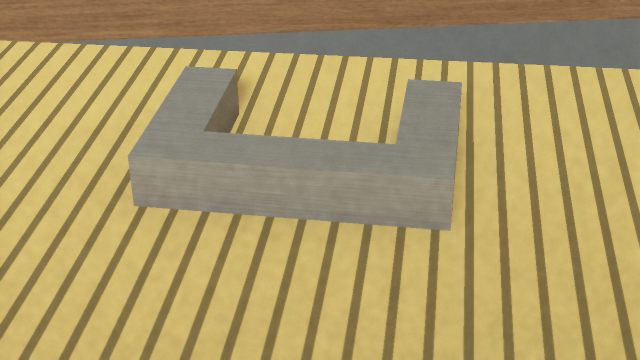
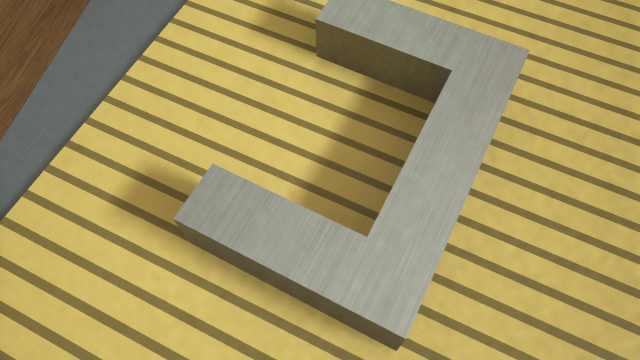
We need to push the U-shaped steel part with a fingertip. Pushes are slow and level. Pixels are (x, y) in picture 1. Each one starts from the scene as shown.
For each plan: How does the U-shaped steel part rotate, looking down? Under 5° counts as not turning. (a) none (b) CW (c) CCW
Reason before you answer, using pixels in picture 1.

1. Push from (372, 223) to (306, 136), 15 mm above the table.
Center of mass: (302, 152)
Looking along the push, its line passes 5 mm right of the center of mass.
Pushing on the right turns it counterclockwise.
Answer: c

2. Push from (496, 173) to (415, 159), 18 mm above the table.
Center of mass: (302, 152)
Looking along the push, its line passes 1 mm right of the center of mass.
That leaves almost no lever to turn it.
Answer: a

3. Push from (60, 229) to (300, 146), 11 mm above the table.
Center of mass: (302, 152)
Looking along the push, its line passes 7 mm left of the center of mass.
Pushing on the left turns it clockwise.
Answer: b

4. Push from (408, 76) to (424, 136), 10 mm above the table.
Center of mass: (302, 152)
Looking along the push, its line passes 56 mm left of the center of mass.
Pushing on the left turns it clockwise.
Answer: b

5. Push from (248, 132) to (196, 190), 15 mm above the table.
Center of mass: (302, 152)
Looking along the push, its line passes 27 mm right of the center of mass.
Pushing on the right turns it counterclockwise.
Answer: c

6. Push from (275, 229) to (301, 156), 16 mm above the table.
Center of mass: (302, 152)
Looking along the push, its line passes 2 mm right of the center of mass.
That leaves almost no lever to turn it.
Answer: a

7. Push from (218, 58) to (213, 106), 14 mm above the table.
Center of mass: (302, 152)
Looking along the push, its line passes 41 mm right of the center of mass.
Pushing on the right turns it counterclockwise.
Answer: c

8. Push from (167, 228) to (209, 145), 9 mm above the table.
Center of mass: (302, 152)
Looking along the push, its line passes 44 mm left of the center of mass.
Pushing on the left turns it clockwise.
Answer: b
